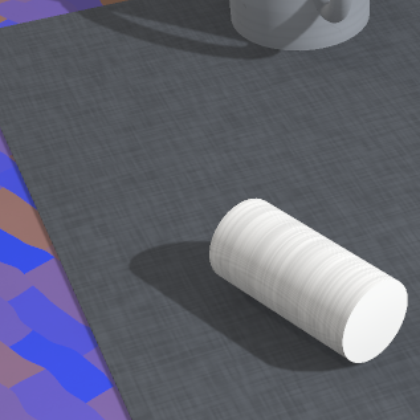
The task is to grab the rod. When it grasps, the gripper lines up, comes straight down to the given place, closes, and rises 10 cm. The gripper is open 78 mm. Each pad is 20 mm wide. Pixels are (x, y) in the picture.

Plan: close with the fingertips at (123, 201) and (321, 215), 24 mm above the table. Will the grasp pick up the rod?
No
